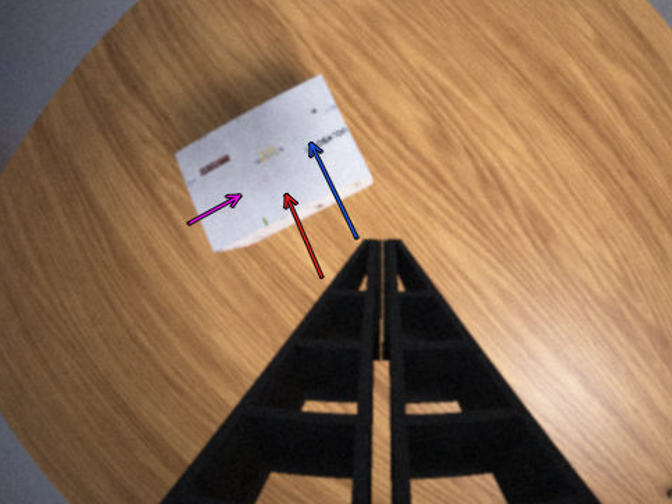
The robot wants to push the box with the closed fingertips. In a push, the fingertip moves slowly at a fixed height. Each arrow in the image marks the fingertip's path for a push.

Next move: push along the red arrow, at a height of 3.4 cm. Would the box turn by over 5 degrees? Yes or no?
No
